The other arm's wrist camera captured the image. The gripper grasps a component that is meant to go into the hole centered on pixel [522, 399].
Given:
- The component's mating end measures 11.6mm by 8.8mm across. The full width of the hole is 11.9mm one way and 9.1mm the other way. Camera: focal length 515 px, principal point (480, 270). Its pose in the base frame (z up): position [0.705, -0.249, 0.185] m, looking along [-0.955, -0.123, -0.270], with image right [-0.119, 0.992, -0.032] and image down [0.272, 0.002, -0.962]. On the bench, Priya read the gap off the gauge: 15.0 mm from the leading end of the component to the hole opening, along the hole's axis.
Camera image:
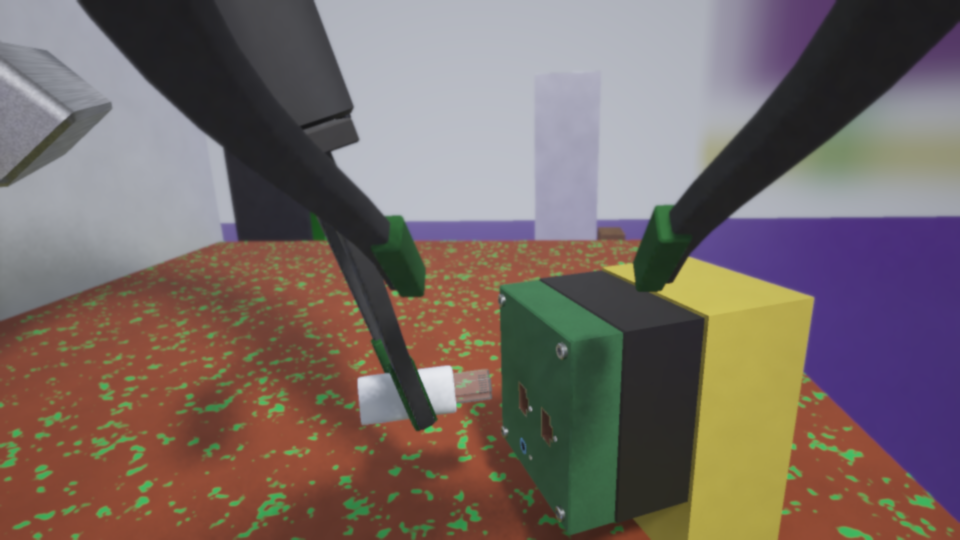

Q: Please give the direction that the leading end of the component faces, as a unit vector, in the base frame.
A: [-0.29, 0.96, 0.02]
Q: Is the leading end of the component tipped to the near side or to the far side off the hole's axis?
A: Near side
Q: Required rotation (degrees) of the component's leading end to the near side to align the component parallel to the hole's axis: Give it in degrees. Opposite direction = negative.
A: -8.3
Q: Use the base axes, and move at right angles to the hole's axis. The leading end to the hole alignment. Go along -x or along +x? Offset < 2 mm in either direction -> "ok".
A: ok
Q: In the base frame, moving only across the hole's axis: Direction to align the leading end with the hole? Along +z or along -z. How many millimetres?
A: 10.6 mm -z
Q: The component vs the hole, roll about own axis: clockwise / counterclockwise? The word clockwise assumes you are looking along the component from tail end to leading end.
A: Counterclockwise
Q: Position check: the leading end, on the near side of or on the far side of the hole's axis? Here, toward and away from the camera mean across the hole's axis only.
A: Near side
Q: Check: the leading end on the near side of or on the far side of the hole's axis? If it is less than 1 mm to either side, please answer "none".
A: Near side
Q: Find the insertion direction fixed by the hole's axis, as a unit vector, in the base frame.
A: [-0.43, 0.90, 0.00]
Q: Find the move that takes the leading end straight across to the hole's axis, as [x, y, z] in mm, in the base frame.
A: [-0.7, -0.3, -10.6]
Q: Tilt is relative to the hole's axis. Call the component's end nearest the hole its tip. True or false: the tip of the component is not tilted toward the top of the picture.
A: True
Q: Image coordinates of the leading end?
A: (489, 383)
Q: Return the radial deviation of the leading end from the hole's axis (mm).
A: 10.6
